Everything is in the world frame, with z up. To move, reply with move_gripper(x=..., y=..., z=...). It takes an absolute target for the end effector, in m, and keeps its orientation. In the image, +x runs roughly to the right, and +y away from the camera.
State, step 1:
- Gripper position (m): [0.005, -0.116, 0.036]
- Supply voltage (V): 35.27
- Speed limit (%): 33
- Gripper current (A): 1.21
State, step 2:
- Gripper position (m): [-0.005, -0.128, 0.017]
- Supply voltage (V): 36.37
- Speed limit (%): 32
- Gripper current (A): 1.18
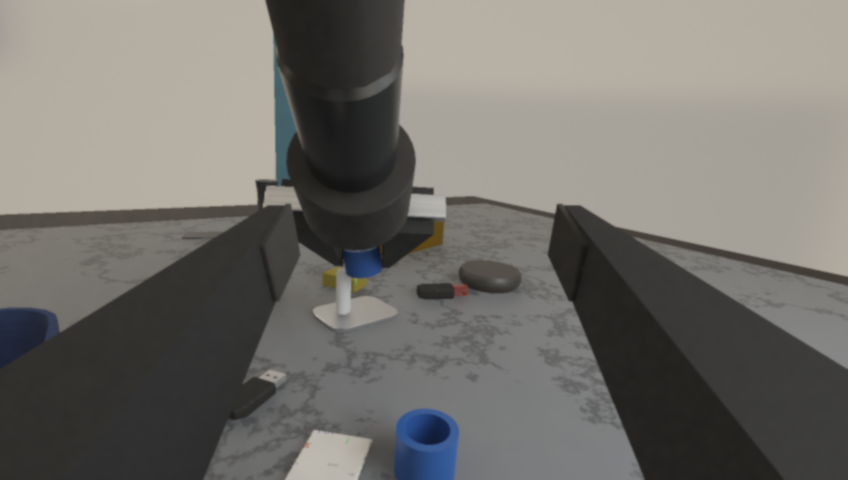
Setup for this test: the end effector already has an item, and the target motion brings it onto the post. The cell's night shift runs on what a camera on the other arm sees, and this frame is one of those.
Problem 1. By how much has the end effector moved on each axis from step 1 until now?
[-0.010, -0.012, -0.019]
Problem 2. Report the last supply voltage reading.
36.37 V
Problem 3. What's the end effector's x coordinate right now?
-0.005
